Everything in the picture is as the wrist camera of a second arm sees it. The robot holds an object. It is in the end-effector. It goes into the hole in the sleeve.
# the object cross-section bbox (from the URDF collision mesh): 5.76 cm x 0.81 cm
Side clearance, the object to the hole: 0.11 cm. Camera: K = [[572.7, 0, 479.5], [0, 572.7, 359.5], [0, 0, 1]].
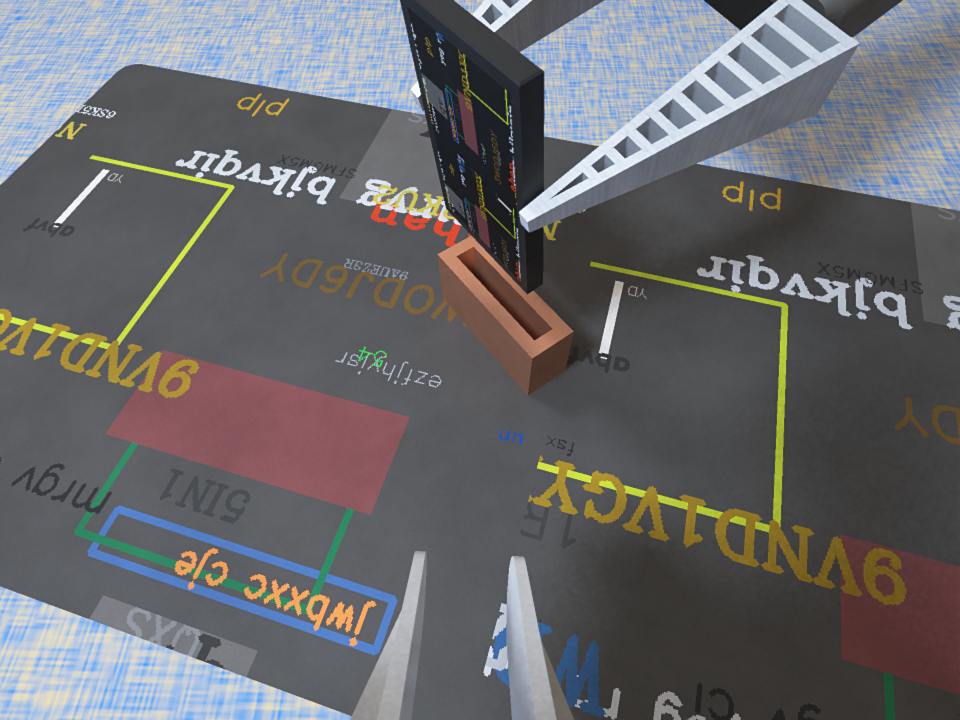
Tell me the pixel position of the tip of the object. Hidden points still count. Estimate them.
[492, 245]
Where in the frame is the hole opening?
[502, 291]
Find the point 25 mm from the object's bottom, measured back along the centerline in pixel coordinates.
[487, 205]
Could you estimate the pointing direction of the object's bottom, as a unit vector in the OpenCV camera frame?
[0.09, 0.43, 0.90]
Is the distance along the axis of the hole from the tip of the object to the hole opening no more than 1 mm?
No
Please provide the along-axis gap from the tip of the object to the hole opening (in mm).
27.5
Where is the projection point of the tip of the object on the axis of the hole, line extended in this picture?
[503, 250]
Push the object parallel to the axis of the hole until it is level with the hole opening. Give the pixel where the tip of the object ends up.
[492, 286]
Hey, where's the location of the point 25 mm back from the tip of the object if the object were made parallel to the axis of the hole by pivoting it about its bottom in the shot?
[492, 201]
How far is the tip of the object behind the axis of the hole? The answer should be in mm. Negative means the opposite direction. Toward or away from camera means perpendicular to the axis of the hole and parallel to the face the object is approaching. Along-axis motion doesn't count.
2.8
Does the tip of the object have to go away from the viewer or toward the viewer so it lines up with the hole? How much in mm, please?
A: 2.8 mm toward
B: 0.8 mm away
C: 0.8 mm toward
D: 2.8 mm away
A
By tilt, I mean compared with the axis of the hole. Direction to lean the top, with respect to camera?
Away from the camera.
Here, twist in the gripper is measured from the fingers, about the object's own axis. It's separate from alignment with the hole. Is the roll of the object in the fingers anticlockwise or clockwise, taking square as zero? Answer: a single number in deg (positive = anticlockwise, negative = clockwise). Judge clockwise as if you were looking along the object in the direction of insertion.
1
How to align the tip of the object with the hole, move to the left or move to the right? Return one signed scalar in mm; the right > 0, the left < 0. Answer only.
4.7
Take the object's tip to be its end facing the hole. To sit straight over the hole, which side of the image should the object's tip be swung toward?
Left
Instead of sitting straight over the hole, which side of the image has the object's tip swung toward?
Right
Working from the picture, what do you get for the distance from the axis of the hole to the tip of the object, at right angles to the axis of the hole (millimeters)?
5.4
